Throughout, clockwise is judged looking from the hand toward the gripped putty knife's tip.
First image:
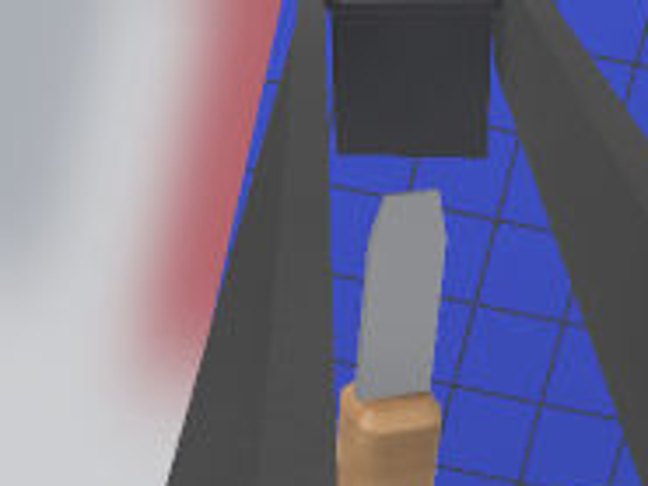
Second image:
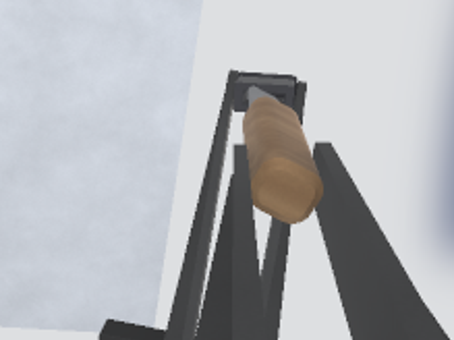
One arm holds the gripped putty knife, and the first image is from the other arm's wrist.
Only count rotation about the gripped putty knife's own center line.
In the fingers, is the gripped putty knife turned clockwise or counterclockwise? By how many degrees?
clockwise, 30 degrees
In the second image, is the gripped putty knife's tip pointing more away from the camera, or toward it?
away
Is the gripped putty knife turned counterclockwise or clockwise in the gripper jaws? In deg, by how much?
clockwise, 30 degrees
